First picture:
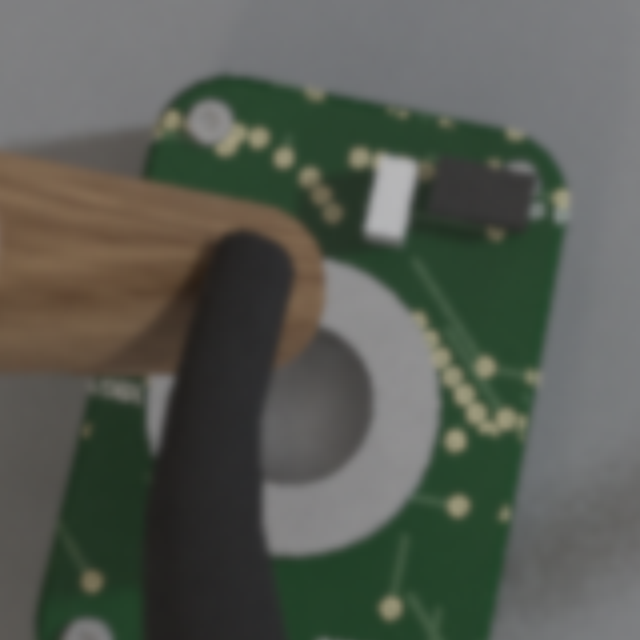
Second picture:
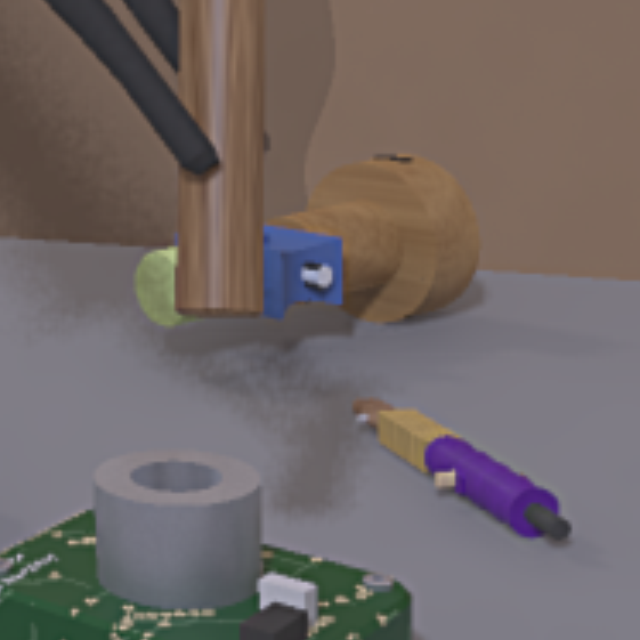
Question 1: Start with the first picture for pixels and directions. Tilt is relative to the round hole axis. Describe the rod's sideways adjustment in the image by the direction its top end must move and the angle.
Right, 18.1°
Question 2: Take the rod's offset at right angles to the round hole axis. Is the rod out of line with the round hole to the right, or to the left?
left
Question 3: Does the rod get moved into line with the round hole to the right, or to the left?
right
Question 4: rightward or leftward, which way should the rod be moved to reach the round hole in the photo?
rightward
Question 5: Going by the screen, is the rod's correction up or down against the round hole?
The correction is down on the screen.
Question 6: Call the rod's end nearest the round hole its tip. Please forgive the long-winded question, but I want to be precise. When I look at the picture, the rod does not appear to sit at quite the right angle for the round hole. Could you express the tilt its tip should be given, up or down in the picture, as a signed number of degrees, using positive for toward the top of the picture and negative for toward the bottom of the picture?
-4.2°
